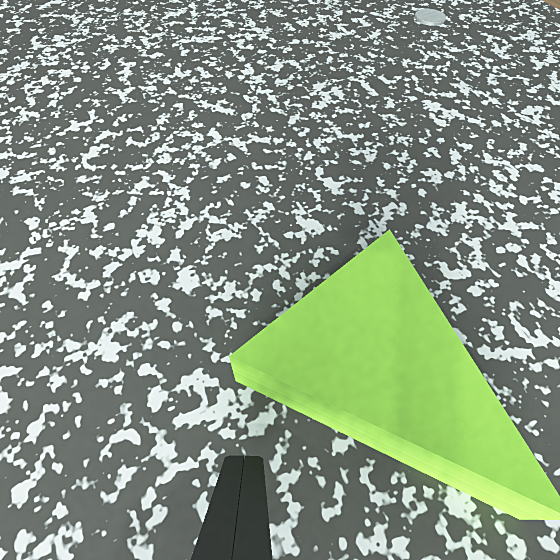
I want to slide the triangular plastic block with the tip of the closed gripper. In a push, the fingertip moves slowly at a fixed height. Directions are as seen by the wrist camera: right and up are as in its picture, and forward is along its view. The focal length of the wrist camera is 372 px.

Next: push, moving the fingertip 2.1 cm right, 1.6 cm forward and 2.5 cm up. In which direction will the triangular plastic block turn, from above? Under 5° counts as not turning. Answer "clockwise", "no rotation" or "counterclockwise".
clockwise
